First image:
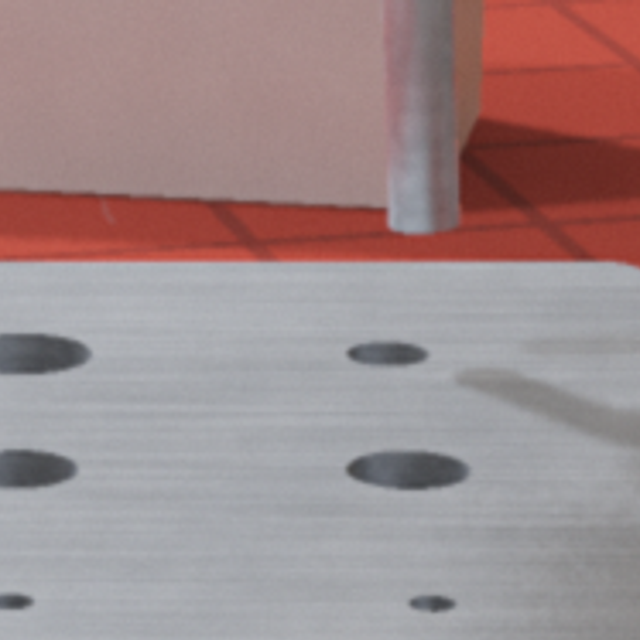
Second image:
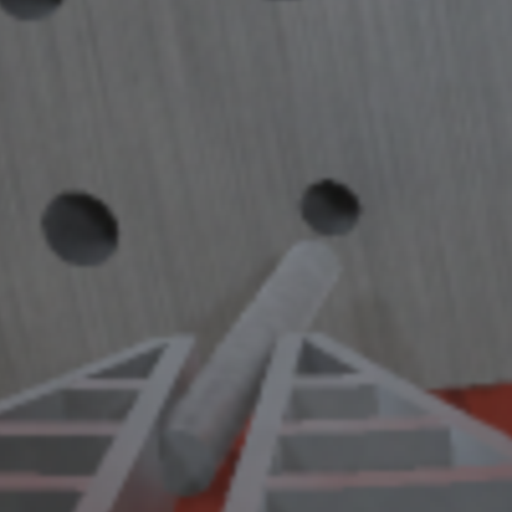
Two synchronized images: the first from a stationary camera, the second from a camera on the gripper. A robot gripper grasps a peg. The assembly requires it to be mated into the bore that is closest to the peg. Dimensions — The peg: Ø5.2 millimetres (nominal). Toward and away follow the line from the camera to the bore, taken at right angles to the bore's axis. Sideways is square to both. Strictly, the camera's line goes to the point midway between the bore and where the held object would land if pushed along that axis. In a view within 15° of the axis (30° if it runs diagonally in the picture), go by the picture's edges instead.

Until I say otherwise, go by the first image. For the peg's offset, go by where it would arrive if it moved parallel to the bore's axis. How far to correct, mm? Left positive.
2 mm

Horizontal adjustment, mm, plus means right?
-2 mm

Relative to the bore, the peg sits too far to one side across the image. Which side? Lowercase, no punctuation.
right

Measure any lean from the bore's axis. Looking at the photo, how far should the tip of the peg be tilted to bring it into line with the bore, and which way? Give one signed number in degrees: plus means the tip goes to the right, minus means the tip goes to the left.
-3°

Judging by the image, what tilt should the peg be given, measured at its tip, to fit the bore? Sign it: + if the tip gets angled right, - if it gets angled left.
-3°
